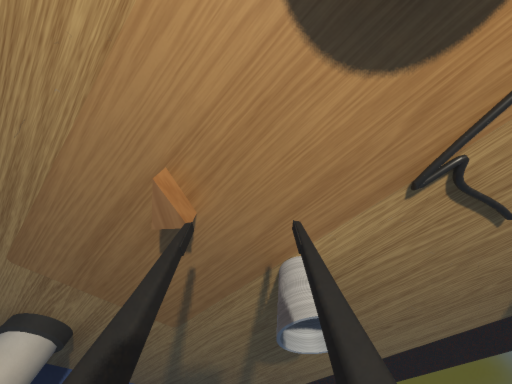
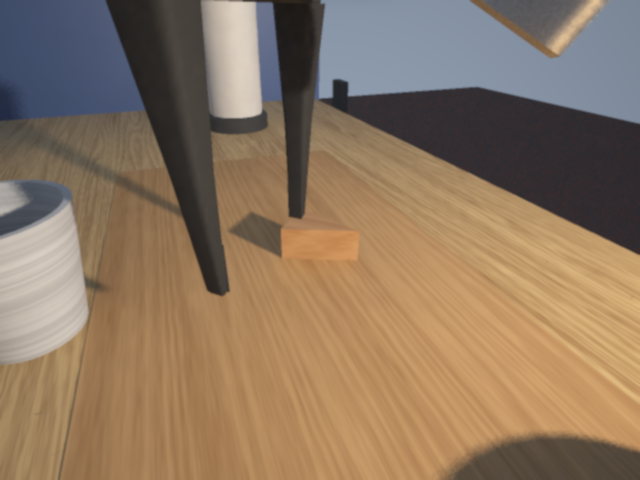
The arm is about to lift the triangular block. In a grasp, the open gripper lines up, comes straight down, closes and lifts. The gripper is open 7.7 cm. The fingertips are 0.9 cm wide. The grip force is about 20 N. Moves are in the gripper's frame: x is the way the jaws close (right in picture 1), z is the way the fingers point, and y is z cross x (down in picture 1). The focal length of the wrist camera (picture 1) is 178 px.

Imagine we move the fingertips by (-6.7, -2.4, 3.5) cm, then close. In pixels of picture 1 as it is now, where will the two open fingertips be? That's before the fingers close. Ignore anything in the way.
(123, 180) and (211, 179)

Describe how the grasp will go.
It's held firmly, and lifts cleanly.
